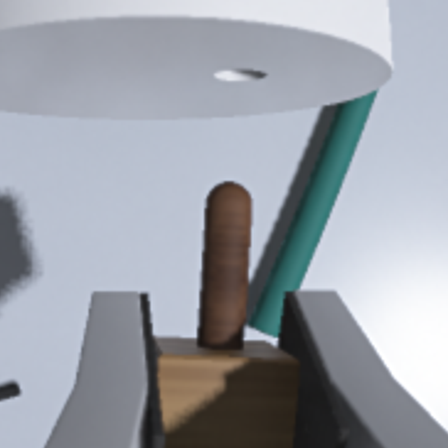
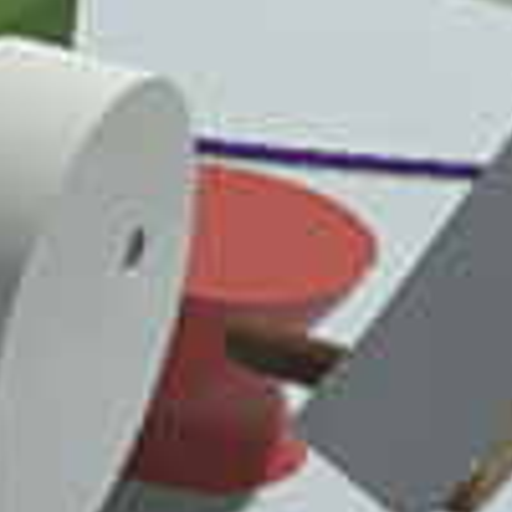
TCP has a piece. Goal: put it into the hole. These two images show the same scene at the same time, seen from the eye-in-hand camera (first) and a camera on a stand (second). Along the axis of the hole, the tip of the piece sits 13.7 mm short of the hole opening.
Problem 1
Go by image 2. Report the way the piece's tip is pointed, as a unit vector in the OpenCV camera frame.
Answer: [-0.85, -0.30, 0.43]
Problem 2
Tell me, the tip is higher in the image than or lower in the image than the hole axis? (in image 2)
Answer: lower
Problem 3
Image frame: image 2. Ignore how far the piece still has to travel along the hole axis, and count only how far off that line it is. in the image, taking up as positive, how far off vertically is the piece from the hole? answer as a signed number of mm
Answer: -6.8 mm
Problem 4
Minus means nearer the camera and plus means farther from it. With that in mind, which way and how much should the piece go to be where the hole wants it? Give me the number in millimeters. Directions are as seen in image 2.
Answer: -3.0 mm
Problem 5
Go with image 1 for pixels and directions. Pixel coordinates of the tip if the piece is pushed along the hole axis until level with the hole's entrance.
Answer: (228, 86)
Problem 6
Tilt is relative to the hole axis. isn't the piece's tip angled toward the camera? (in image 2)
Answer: no
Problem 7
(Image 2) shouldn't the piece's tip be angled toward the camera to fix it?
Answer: yes
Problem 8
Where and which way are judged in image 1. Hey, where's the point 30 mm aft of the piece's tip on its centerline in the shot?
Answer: (216, 392)
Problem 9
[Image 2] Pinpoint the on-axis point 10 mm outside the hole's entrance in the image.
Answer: (206, 274)
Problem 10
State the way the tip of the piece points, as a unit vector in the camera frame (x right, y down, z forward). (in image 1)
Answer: [0.06, -1.00, 0.00]
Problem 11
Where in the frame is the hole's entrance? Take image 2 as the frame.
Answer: (134, 254)
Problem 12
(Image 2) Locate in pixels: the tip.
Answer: (225, 334)
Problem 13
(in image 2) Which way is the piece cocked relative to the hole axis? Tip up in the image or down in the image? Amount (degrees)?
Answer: up, 2°
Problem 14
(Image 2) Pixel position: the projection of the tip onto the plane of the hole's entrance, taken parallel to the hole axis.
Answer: (126, 306)
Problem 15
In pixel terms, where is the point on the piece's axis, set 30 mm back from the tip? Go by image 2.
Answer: (443, 406)
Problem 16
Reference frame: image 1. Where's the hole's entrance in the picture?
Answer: (240, 75)
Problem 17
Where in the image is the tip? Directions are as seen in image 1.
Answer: (230, 181)
